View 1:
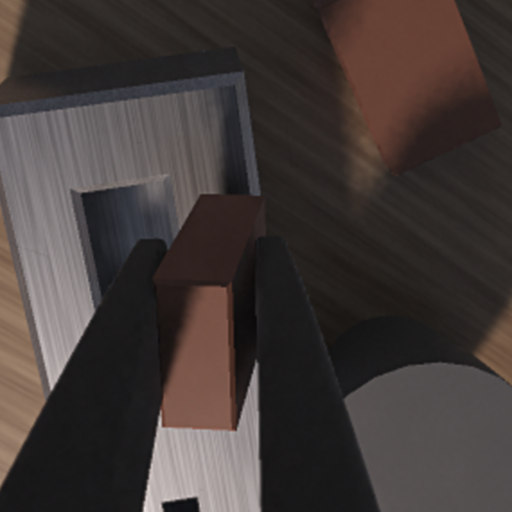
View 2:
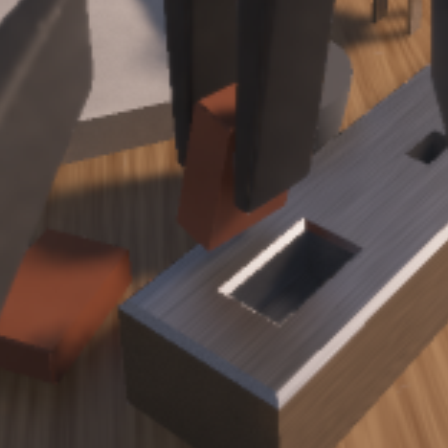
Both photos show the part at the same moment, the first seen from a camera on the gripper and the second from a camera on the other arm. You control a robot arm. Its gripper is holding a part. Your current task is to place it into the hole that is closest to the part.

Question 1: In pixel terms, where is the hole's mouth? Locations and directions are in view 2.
[292, 268]

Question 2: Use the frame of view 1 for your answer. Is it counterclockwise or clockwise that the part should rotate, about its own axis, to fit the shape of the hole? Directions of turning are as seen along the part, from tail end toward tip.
counterclockwise

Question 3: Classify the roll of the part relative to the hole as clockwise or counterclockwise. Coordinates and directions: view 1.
clockwise

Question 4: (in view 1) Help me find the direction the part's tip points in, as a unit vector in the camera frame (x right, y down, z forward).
[0.10, -0.37, 0.92]

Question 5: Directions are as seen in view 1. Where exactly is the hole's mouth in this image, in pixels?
[134, 261]

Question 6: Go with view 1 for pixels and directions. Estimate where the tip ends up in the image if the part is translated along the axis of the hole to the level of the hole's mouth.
[233, 246]

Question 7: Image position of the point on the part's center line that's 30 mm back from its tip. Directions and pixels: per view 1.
[198, 350]

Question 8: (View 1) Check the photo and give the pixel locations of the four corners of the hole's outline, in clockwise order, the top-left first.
[79, 195], [162, 183], [187, 324], [108, 336]

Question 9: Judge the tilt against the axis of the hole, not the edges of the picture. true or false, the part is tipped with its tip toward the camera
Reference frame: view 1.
true

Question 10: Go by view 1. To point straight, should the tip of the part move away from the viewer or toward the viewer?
away

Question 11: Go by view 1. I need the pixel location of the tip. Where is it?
[235, 258]

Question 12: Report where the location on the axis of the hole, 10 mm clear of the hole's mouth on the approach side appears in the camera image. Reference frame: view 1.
[131, 285]

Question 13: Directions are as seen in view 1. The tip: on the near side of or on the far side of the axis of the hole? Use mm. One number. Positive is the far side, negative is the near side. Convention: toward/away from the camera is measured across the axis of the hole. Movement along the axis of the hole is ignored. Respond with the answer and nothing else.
-2.5

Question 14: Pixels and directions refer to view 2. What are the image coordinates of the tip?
[231, 215]

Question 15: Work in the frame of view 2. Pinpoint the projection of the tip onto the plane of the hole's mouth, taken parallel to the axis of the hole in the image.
[232, 236]

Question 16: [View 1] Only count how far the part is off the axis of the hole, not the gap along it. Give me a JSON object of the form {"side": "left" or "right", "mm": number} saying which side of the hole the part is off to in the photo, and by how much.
{"side": "right", "mm": 15.3}

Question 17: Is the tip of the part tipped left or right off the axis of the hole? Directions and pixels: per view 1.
right
